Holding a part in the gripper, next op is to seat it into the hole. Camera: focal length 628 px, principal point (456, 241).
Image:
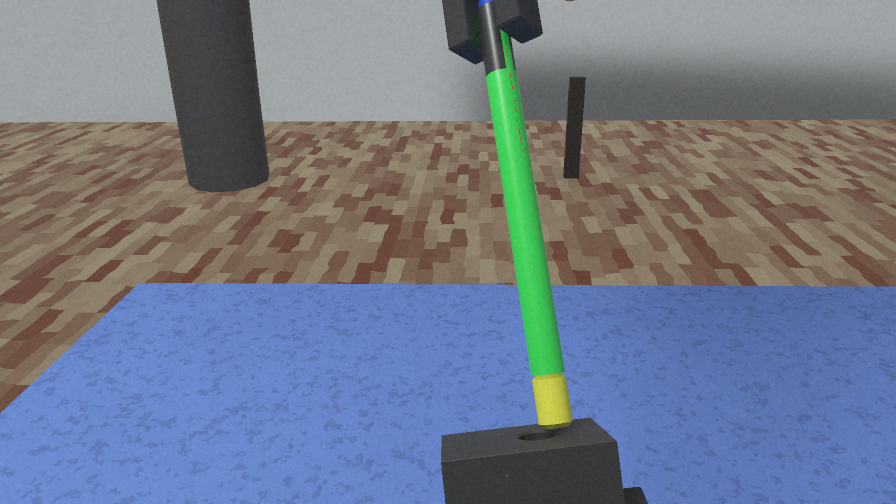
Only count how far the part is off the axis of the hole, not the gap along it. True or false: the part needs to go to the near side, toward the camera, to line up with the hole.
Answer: True

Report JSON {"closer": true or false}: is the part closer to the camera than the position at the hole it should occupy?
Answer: {"closer": false}

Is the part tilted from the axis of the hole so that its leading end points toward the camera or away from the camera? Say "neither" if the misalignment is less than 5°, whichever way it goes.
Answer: toward

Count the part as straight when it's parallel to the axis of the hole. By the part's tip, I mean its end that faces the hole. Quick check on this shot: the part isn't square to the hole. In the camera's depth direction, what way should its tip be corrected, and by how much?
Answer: Away from the camera, 6°
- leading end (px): (556, 426)
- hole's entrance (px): (536, 434)
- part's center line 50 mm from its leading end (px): (521, 203)
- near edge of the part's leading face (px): (556, 428)
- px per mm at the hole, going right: 4.7
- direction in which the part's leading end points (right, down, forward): [0.13, 0.97, -0.18]
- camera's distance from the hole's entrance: 14.1 cm

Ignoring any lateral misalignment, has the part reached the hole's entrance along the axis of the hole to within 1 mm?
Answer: yes
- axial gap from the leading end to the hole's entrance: 0.9 mm
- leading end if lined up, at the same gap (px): (536, 430)
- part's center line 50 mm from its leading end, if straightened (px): (528, 197)
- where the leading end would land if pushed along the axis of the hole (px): (556, 430)
